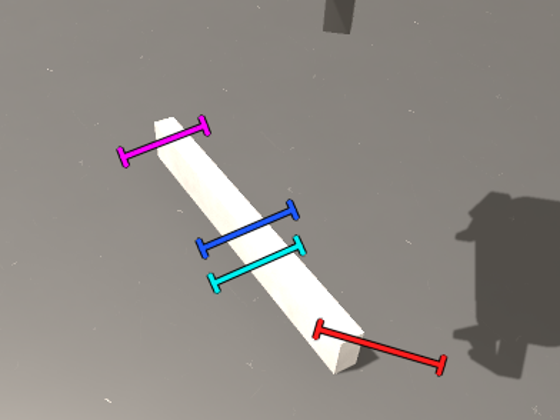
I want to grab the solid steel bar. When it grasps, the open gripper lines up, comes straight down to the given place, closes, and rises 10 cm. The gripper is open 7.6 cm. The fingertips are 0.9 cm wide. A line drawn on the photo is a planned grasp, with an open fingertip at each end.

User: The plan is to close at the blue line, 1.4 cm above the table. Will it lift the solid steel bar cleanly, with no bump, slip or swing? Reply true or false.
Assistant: true
